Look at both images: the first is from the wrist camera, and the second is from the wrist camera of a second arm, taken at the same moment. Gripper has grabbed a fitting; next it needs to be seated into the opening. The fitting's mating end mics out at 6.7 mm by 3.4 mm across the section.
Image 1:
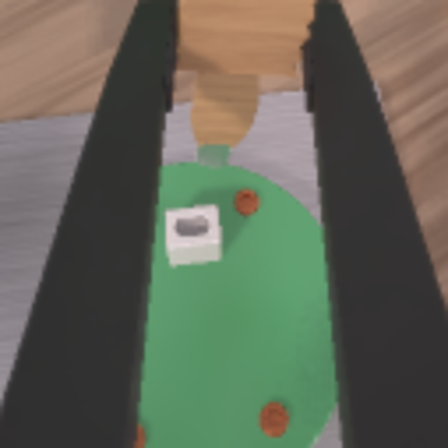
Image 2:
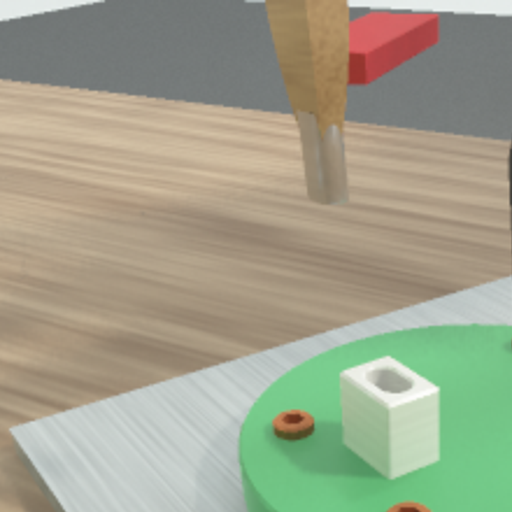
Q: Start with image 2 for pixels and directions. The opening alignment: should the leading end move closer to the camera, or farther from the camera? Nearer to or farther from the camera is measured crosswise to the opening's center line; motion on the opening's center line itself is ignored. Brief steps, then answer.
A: Image 2: leading end at [328, 199], opening at [388, 378]
Image 1: leading end at [212, 159], opening at [192, 225]
Let g be the gap along the axis, d the offset away from image 2's camera, and s the offset to the right in image 2
s ≈ -6.1 mm
In image 2 it looks 20.0 mm out along the axis: 0.89 g + 0.46 d + 0.01 s = 20.0
In image 1 it looks 5.2 mm across the axis (right is positive): 0.84 d - 0.54 s = 5.2
Solving: g = 21.4 mm, d = 2.3 mm
Answer: closer

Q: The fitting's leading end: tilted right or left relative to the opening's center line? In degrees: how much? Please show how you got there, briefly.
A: Leading end at [328, 199]
10 mm back along its center line: [317, 101]
If it were straight, that would be at [322, 102]
The difference has a component of 5.8 px left
At about 9.43 px/mm, that's 5.8 / 9.43 = 0.6 mm
Its top leans asin(0.6 / 10) = 3° that way, so its leading end points right
Answer: right, 3 deg

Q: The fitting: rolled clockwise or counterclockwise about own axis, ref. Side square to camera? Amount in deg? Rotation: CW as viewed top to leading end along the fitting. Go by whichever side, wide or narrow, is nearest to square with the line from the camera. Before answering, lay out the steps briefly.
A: Across its leading end, its midline runs from [315, 202] to [342, 196]
Square to the camera, that would run from [313, 201] to [343, 197]
So it's rolled about 22° counterclockwise
Answer: counterclockwise, 22 deg

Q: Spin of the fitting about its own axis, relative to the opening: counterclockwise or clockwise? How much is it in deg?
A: clockwise, 7 deg

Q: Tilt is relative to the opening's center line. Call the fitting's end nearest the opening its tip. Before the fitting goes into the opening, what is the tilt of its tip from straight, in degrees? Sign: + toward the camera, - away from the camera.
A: +6°

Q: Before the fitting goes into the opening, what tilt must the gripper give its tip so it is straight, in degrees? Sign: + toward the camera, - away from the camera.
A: -6°

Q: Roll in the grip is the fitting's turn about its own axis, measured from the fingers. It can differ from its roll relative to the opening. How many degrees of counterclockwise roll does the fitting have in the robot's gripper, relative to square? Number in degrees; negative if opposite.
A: 0

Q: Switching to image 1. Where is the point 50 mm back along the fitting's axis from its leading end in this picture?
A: [242, 11]

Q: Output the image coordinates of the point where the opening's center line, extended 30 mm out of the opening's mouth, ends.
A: [186, 162]

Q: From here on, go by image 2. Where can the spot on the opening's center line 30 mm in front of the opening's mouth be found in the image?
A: [381, 120]

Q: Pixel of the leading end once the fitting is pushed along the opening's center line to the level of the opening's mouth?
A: [339, 372]

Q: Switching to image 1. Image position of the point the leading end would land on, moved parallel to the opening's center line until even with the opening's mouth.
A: [214, 203]
